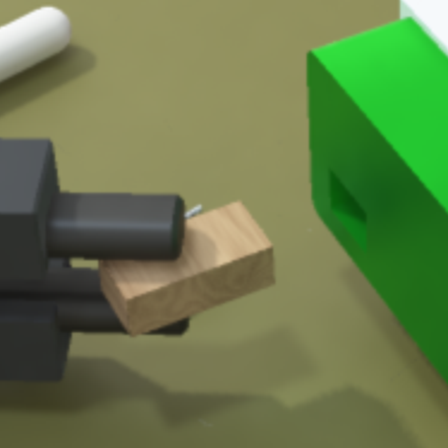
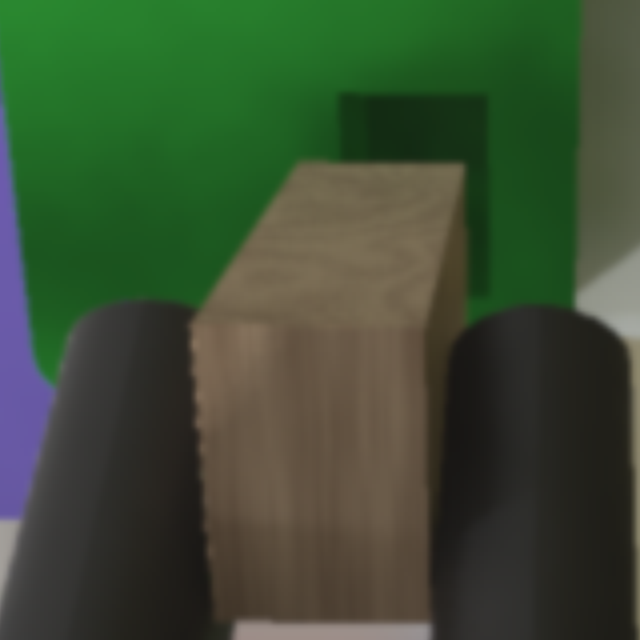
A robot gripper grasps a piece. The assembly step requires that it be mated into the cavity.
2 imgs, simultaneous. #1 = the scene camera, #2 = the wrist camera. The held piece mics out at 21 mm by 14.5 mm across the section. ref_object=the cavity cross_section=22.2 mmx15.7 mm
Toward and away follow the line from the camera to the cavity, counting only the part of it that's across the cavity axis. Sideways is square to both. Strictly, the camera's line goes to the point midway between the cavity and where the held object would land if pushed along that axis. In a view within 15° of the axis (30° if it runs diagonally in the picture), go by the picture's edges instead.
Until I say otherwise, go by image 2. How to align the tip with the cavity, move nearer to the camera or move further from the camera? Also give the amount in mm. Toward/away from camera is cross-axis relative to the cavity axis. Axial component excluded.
0 mm
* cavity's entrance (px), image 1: (347, 210)
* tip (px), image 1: (257, 242)
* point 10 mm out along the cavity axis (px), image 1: (316, 222)
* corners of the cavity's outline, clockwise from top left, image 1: (329, 166), (366, 213), (366, 255), (330, 208)
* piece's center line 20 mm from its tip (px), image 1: (192, 266)
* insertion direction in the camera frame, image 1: [0.91, -0.33, 0.23]
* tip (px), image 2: (385, 278)
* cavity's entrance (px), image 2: (415, 198)
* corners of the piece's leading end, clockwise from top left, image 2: (299, 162), (464, 164), (466, 388), (310, 386)
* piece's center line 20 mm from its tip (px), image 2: (358, 354)
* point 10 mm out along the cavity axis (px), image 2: (406, 223)
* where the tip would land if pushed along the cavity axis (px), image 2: (412, 200)
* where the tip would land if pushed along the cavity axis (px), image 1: (347, 209)
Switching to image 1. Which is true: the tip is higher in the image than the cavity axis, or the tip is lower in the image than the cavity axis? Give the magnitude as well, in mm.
0 mm
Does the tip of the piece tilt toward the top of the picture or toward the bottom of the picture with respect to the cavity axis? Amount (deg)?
0.1 degrees up
